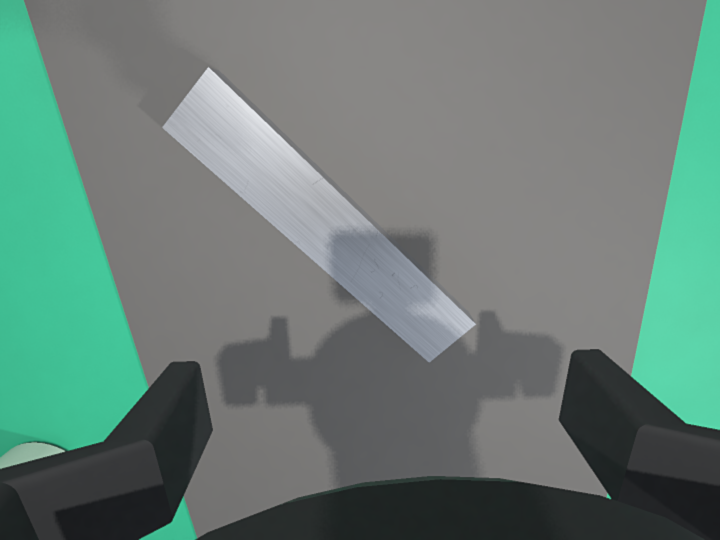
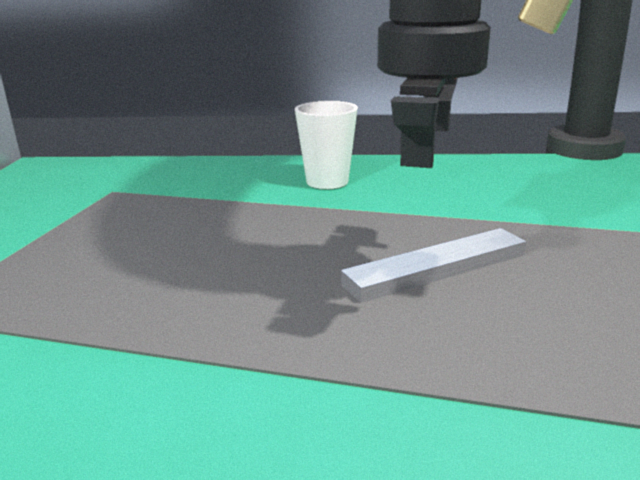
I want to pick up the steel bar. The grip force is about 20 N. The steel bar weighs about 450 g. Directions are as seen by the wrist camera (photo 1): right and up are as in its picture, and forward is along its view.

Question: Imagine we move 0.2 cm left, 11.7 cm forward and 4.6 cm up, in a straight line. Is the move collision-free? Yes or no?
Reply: No

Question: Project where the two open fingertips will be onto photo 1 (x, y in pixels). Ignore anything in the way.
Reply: [288, 238] and [447, 233]

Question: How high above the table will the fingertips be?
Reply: -2.1 cm
